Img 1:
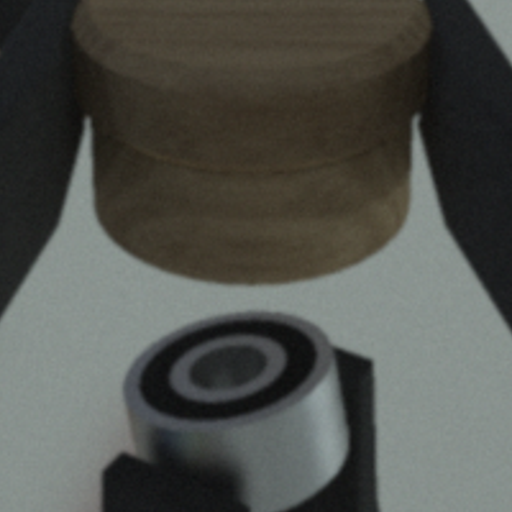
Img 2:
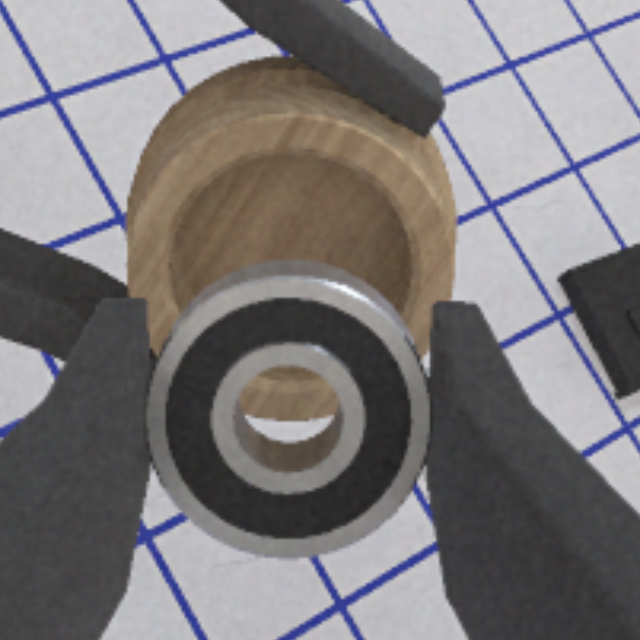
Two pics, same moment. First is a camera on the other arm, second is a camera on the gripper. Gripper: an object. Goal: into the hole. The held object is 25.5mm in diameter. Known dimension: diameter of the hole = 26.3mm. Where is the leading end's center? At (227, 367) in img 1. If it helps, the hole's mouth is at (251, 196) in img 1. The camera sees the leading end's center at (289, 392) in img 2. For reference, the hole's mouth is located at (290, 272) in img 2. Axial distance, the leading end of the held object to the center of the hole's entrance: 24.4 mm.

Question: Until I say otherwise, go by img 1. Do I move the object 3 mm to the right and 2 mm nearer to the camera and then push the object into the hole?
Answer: No. Swing the object's rear end 10° to the left and 7° further from the camera, pivoting on its leading end. Then make that move, and guide it straight in.
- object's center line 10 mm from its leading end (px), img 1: (242, 440)
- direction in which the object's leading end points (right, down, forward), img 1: [-0.17, -0.96, -0.21]
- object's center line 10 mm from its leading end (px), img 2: (288, 414)
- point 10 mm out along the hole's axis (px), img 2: (290, 305)
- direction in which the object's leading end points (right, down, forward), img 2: [0.01, -0.10, 0.99]
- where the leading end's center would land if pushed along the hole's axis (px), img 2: (290, 302)
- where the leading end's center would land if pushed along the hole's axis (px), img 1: (226, 187)
